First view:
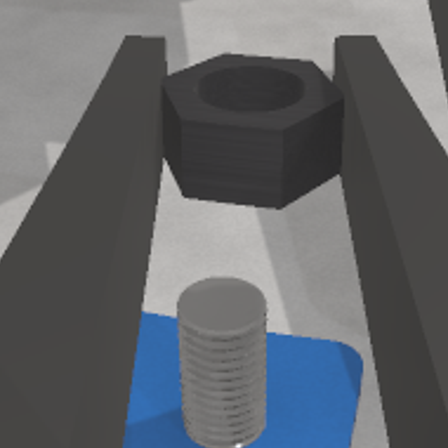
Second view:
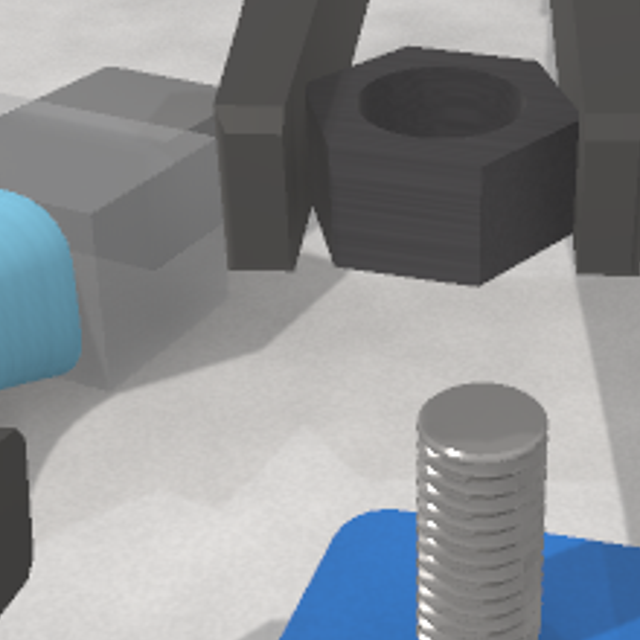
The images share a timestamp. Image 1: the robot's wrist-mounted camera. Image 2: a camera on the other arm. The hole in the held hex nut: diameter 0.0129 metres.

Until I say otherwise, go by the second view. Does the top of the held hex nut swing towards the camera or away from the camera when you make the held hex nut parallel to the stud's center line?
away
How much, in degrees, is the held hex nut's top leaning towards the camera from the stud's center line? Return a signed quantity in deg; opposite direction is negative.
4
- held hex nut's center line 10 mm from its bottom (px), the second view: (441, 103)
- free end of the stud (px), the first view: (221, 302)
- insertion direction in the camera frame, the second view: [-0.04, 0.91, 0.40]
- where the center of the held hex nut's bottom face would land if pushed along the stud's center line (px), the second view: (440, 430)
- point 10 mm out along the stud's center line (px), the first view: (220, 244)
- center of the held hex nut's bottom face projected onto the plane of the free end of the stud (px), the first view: (250, 292)
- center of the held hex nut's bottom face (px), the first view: (250, 164)
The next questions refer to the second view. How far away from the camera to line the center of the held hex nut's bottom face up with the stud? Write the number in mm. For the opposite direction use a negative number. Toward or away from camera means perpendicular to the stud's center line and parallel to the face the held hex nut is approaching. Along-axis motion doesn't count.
2.0
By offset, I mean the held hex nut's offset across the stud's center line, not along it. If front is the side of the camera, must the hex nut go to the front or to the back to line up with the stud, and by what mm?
To the back, 2.0 mm.
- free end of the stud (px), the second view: (482, 417)
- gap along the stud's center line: 20.7 mm
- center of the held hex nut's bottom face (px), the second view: (441, 216)
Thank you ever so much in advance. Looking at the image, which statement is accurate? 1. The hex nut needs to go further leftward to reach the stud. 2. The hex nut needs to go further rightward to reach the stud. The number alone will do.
2
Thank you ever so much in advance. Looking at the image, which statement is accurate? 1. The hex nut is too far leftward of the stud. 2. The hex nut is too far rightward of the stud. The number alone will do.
1
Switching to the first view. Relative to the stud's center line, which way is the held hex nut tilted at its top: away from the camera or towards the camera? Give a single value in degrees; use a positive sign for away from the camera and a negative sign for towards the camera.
4
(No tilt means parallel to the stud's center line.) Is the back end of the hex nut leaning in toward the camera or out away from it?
away
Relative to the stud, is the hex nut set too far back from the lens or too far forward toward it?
Too far back from the lens, 2.0 mm.
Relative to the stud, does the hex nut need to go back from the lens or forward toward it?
Forward toward the lens, 2.0 mm.
